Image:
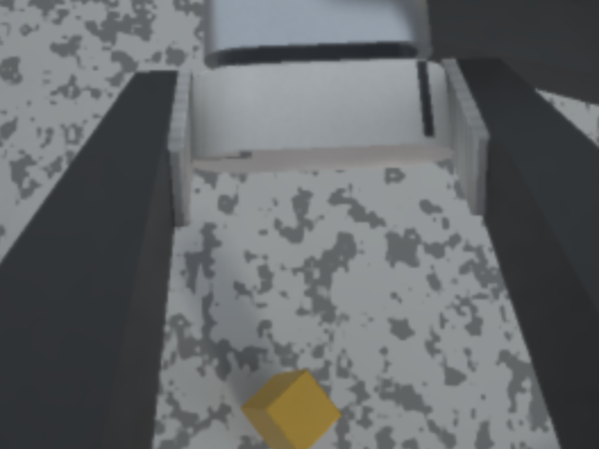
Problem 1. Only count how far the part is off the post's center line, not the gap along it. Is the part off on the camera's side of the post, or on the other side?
the other side
